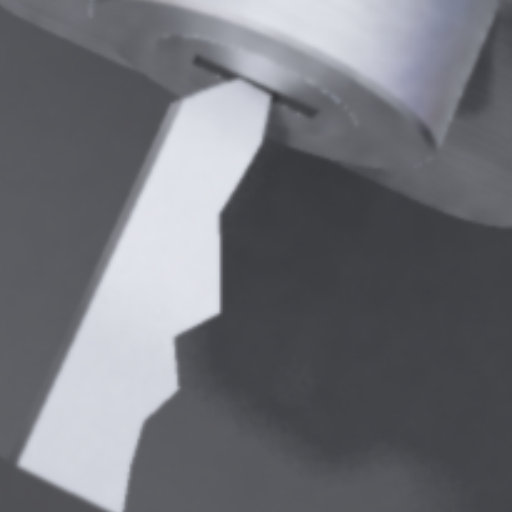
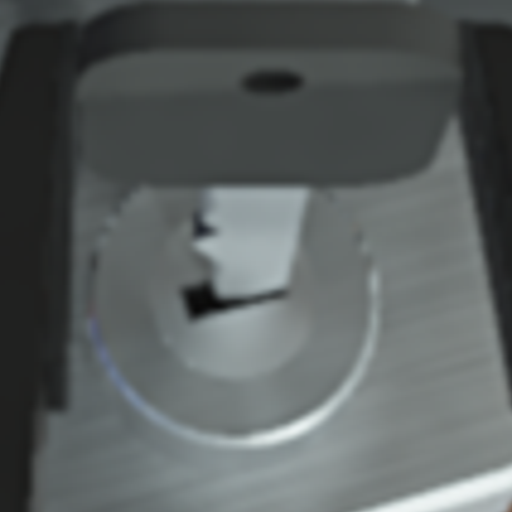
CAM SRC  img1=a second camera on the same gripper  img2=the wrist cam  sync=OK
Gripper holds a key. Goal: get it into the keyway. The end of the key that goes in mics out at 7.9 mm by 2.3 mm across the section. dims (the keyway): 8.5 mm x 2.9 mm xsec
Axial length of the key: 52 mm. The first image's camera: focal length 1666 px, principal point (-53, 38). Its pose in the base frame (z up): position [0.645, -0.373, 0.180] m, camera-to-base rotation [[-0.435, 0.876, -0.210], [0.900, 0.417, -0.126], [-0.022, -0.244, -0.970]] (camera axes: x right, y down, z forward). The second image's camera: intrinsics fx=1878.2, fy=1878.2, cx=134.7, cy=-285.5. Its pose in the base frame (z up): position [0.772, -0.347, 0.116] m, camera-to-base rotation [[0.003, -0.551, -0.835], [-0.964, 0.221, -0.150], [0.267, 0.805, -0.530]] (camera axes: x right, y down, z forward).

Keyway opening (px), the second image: (233, 292)
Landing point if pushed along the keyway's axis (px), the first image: (249, 86)
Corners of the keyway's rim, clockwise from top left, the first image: (197, 53), (320, 110), (311, 119), (191, 64)
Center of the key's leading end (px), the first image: (248, 89)
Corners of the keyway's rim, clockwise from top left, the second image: (178, 288), (276, 261), (287, 295), (188, 323)
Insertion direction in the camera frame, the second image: [0.00, 0.55, 0.83]
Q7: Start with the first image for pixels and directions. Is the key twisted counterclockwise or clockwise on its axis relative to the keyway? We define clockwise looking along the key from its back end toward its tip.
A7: Clockwise
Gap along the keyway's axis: 0.02 cm
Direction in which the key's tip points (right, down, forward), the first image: [0.44, -0.88, 0.21]
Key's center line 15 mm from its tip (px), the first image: (153, 300)
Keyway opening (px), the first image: (254, 86)
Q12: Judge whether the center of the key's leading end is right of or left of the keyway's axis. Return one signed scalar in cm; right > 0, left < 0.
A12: -0.03
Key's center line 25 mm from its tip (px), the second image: (251, 178)
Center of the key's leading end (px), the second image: (234, 283)
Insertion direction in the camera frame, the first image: [0.44, -0.88, 0.21]
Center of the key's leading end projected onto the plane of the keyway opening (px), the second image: (234, 283)
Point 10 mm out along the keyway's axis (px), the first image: (192, 226)
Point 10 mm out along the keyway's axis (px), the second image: (239, 254)
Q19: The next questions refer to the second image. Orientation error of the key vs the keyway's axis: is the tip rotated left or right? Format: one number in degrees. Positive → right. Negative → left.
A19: 0
